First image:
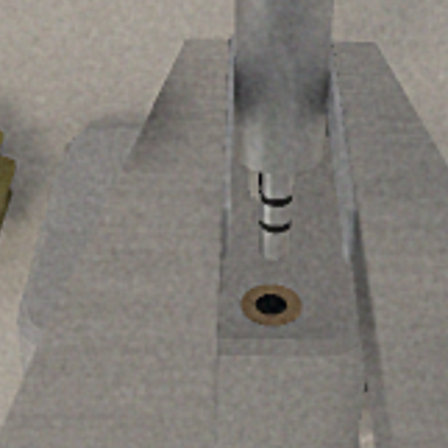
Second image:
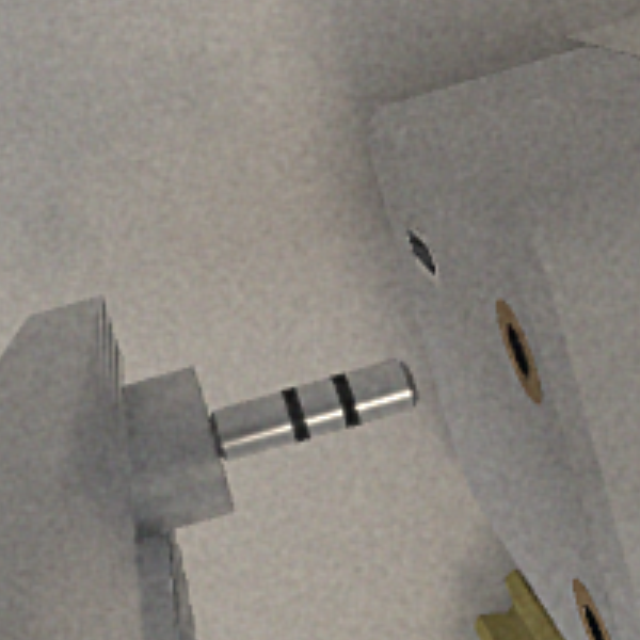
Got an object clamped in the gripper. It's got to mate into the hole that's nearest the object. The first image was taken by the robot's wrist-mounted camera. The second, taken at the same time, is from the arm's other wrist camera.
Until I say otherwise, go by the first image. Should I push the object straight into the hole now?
Yes. It's lined up and straight, so slide it straight in.
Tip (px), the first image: (273, 253)
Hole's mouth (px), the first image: (271, 304)
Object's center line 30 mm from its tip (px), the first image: (284, 13)
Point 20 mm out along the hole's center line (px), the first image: (277, 160)
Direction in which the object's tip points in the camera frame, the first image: [-0.02, 0.88, 0.48]
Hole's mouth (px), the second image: (518, 350)
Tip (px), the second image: (411, 381)
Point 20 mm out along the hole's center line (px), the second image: (235, 433)
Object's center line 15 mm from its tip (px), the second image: (199, 441)
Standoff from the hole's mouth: 0.0075 m
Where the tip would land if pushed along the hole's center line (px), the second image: (519, 350)
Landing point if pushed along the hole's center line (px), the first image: (271, 305)
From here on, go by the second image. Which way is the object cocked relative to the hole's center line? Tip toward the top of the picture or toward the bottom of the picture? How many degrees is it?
0°
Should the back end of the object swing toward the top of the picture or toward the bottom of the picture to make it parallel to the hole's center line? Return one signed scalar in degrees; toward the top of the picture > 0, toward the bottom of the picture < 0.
0
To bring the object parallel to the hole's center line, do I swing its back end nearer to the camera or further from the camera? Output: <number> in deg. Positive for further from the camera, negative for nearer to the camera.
0
